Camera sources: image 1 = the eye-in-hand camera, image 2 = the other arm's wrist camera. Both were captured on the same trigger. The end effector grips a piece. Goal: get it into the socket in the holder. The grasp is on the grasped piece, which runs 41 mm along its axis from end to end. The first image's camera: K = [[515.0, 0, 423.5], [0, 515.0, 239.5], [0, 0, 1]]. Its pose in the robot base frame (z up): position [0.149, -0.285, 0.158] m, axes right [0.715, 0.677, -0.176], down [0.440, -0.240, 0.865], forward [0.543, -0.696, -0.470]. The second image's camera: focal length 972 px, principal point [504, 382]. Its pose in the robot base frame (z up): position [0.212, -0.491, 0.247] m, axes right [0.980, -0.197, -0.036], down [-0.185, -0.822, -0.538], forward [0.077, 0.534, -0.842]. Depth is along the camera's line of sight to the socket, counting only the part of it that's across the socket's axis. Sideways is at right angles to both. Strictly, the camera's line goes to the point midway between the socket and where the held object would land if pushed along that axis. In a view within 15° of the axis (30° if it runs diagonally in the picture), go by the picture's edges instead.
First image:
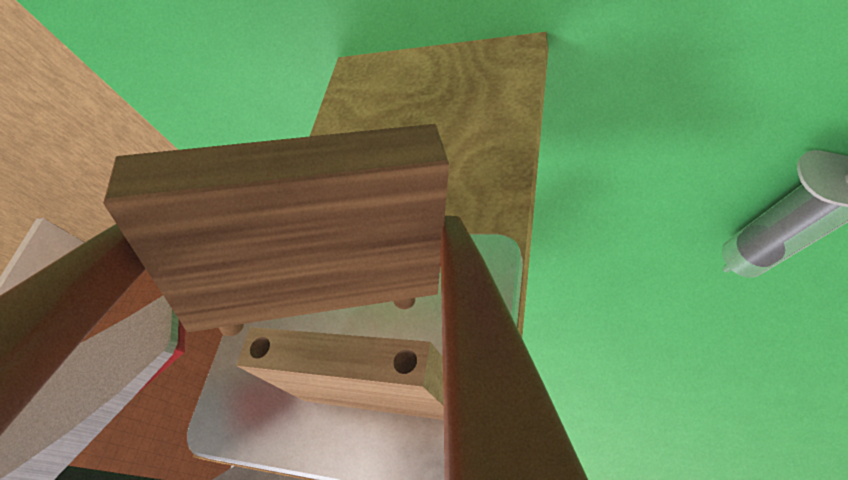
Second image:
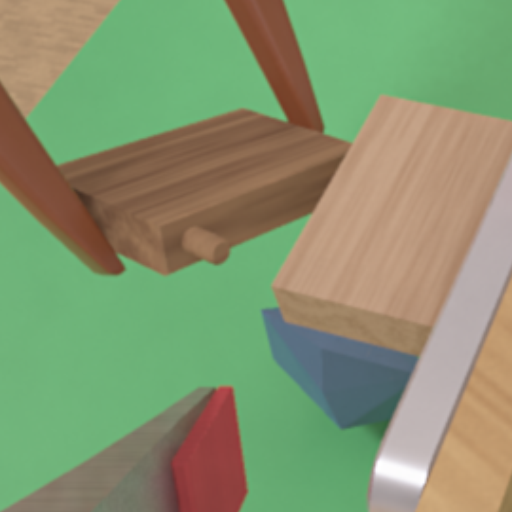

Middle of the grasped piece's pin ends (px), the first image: [320, 314]
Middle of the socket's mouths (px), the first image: [328, 354]
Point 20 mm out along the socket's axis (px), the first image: [278, 317]
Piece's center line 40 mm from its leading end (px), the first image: [284, 163]
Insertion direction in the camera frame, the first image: [0.29, 0.50, 0.82]
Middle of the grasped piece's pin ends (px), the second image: [302, 218]
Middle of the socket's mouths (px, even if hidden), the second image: [334, 203]
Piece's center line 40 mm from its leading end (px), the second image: [154, 160]
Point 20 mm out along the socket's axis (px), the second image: [224, 177]
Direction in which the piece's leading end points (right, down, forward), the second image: [0.80, 0.35, -0.49]
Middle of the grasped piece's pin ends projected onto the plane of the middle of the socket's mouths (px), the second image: [341, 227]
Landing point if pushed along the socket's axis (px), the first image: [336, 327]

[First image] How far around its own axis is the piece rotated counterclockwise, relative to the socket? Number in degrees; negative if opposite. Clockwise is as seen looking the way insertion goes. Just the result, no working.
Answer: 23

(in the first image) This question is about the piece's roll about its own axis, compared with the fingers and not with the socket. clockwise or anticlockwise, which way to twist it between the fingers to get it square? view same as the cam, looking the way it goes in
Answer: clockwise

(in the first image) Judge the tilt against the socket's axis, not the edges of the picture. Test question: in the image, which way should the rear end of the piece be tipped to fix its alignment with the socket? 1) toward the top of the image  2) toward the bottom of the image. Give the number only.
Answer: 2

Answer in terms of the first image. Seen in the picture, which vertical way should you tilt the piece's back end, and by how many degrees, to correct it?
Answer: Down, 18°

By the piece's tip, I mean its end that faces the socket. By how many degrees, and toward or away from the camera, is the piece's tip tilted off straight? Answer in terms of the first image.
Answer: 9 degrees, away from the camera.

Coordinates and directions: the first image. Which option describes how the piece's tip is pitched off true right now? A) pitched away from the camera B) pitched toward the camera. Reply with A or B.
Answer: A

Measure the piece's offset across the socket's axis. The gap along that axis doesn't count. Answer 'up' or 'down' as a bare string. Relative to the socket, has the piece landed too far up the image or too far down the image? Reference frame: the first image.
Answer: up
